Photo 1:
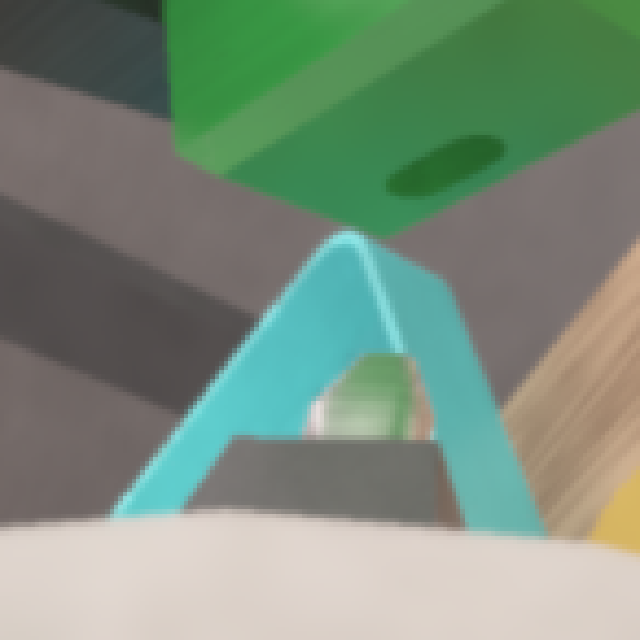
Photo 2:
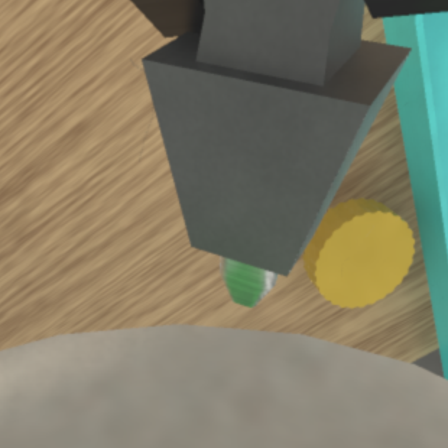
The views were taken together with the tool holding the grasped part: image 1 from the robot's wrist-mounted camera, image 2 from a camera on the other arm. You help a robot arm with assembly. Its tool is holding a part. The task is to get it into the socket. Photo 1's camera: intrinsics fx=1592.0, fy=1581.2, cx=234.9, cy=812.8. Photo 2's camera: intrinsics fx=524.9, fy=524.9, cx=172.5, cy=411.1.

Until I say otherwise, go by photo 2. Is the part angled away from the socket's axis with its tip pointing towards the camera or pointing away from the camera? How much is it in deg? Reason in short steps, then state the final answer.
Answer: If it were straight, the part would be seen about 76° from end-on
It's seen about 52° from end-on
Its rear end leans 76 - 52 = 24° towards the camera, so its tip points away from the camera
Final answer: 24 deg away

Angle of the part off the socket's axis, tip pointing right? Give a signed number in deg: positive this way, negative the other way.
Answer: -3

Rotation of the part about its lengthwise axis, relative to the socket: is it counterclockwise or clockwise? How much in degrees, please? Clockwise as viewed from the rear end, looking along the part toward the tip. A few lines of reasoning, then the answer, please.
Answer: Across its tip, its midline runs from (231, 297) to (256, 305)
Matched to the socket, that would run from (230, 300) to (257, 301)
So it's rolled about 27° clockwise
Final answer: 27 deg clockwise
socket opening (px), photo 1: (444, 168)
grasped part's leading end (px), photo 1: (387, 363)
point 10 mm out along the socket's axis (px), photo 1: (456, 299)
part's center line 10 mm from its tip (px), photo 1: (357, 472)
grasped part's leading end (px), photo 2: (243, 301)
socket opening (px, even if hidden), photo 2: (201, 369)
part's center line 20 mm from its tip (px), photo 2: (261, 185)
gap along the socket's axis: 12.4 mm
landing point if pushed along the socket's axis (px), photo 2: (240, 369)
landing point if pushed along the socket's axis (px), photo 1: (373, 206)
